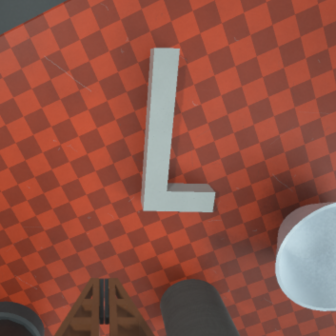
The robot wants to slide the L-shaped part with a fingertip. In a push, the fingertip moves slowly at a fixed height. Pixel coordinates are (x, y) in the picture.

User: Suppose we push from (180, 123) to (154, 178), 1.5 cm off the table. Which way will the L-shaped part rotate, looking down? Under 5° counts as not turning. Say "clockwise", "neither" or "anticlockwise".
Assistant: neither
